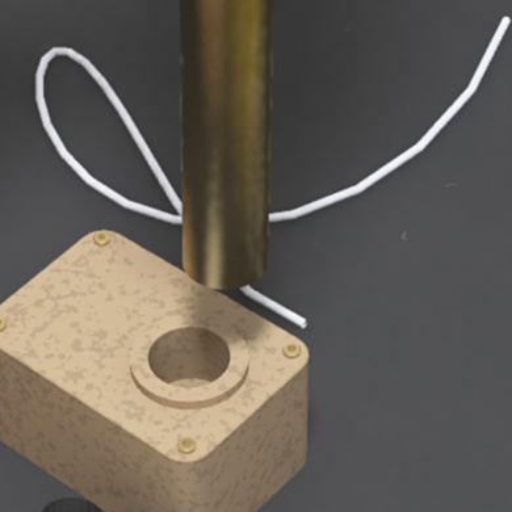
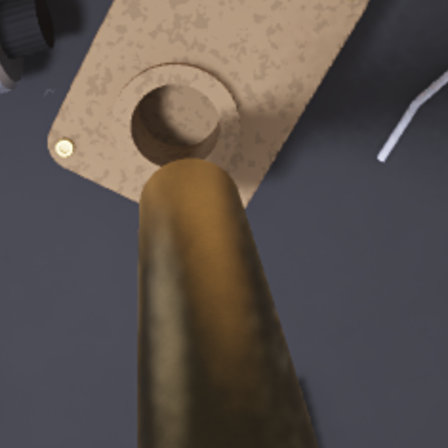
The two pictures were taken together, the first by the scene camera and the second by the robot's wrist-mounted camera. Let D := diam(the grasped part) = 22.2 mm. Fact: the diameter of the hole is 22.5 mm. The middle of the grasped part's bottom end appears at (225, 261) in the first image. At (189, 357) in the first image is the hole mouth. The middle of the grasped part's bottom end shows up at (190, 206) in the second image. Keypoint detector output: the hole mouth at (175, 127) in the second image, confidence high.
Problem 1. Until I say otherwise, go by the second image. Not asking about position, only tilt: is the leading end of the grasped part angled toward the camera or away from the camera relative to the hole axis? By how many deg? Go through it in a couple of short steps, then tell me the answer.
If it were straight, the grasped part would be seen about 20° from end-on
It's seen about 20° from end-on
Its back end leans 20 - 20 = 0°
So: 0°
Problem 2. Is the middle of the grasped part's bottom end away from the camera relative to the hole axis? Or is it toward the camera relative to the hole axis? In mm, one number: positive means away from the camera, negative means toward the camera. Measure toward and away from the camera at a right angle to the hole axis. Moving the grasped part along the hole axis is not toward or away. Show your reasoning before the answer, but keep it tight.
The second image: leading end at (190, 206), hole at (175, 127)
The first image: leading end at (225, 261), hole at (189, 357)
Let g be the gap along the axis, d the offset away from the second image's camera, and s the offset to the right in the second image
s ≈ 6.7 mm
In the second image it looks 16.3 mm out along the axis: 0.26 g + 0.96 d - 0.06 s = 16.3
In the first image it looks 24.5 mm out along the axis: 0.67 g - 0.3 d + 0.67 s = 24.5
Solving: g = 33.6 mm, d = 8.3 mm
So: +8.3
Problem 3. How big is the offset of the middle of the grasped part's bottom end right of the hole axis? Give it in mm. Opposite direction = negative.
+6.7
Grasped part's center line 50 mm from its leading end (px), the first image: (225, 106)
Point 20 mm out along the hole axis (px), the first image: (187, 306)
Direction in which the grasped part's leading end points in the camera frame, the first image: [0.07, 0.75, 0.66]
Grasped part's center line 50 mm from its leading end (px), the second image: (205, 308)
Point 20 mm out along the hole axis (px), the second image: (169, 148)
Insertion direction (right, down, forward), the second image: [0.00, -0.53, 0.85]
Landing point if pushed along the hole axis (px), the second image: (195, 162)
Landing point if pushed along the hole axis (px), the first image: (226, 348)
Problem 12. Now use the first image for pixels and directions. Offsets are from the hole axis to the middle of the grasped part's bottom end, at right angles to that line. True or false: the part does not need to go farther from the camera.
True
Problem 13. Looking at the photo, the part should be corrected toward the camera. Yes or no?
Yes
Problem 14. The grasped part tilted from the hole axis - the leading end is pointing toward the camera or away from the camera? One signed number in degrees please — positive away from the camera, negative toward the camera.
-5
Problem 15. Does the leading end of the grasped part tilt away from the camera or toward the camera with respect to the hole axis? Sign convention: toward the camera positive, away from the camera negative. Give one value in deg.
+5
